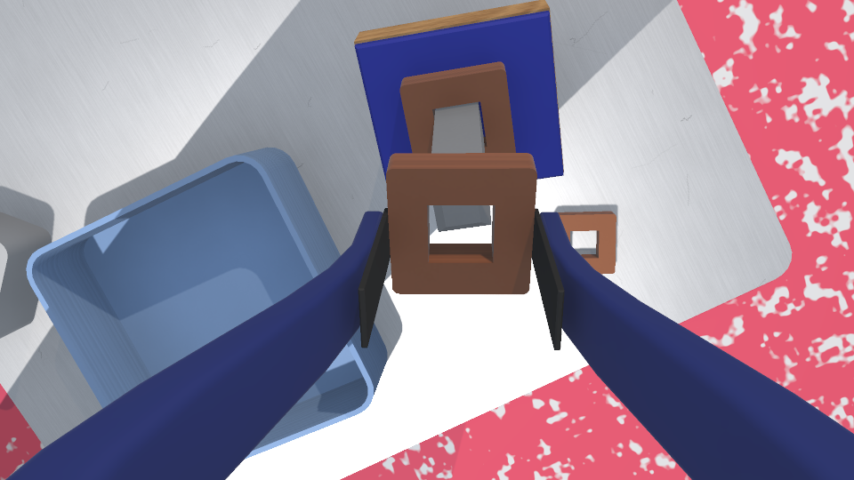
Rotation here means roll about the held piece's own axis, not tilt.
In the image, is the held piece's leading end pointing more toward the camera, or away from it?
away

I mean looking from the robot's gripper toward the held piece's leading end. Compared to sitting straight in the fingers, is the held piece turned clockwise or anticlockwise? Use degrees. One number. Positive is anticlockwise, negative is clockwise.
0
